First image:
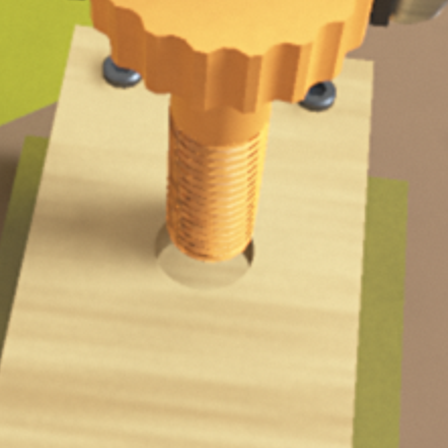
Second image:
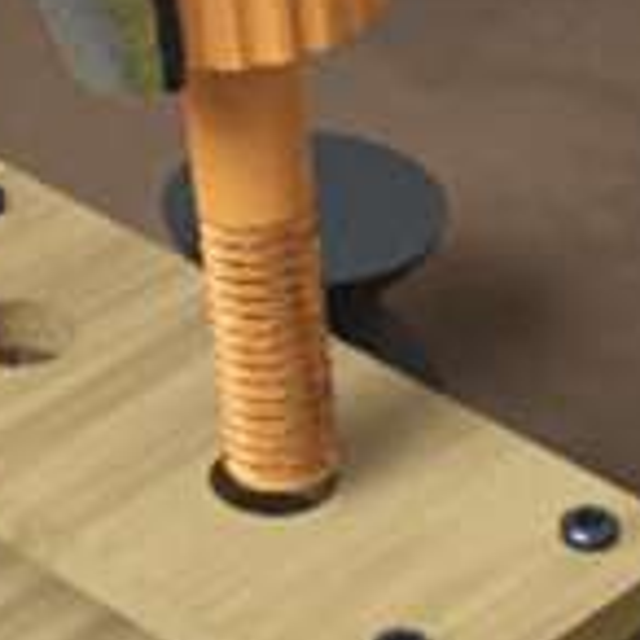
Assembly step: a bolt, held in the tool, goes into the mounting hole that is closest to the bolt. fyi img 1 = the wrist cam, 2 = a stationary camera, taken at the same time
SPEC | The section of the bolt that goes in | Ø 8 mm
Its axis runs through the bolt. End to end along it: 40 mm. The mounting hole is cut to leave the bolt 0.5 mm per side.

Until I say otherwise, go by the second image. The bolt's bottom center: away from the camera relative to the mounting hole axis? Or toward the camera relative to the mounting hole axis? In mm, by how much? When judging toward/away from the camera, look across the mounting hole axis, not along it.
1 mm toward
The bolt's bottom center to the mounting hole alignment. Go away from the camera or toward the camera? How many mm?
1 mm away
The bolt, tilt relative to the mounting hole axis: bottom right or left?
right
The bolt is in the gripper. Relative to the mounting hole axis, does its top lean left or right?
left
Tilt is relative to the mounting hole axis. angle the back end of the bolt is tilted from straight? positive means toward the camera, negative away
-5.6°
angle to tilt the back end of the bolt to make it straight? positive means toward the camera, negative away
+5.6°
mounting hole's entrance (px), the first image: [204, 248]
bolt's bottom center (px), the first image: [210, 224]
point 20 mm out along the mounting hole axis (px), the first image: [217, 100]
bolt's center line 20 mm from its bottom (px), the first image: [220, 102]
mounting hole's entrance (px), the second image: [273, 478]
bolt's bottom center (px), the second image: [284, 463]
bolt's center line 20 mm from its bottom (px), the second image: [255, 200]
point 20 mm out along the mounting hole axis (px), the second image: [277, 231]
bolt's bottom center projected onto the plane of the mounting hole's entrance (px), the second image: [284, 487]
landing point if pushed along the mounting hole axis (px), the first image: [209, 237]
